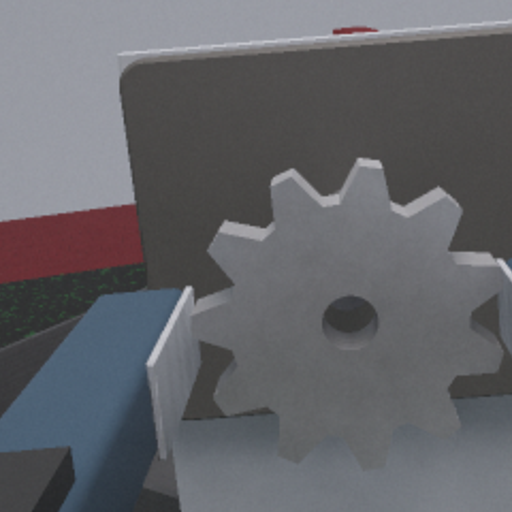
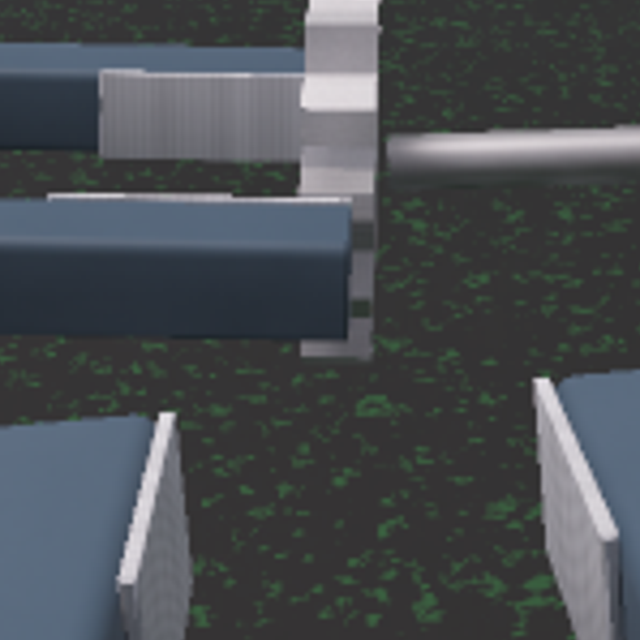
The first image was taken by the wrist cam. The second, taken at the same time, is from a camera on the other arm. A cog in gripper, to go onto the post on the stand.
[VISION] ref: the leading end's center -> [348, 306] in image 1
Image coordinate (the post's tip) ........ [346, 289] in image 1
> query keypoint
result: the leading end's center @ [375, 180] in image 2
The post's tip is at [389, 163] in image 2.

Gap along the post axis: 1.8 mm

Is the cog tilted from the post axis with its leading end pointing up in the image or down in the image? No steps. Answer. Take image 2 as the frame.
Down

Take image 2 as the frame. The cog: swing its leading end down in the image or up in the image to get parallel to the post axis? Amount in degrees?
3° up

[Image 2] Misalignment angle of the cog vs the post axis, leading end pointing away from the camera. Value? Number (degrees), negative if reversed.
3

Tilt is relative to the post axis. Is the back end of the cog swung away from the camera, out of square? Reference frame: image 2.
No

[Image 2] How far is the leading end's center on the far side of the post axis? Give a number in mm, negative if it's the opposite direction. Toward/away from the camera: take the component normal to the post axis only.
0.6

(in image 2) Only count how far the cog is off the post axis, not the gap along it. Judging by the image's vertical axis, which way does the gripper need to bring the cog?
Up

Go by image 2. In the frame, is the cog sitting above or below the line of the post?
Below
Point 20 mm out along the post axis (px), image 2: [228, 168]
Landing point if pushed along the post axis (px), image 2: [390, 180]
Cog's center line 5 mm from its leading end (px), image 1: [349, 316]
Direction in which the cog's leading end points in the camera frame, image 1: [-0.04, -0.19, 0.98]
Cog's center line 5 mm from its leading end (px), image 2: [335, 179]
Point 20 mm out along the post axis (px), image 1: [346, 338]
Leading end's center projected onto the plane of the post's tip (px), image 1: [348, 302]

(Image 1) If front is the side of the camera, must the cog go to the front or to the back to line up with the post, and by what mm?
To the front, 2.2 mm.
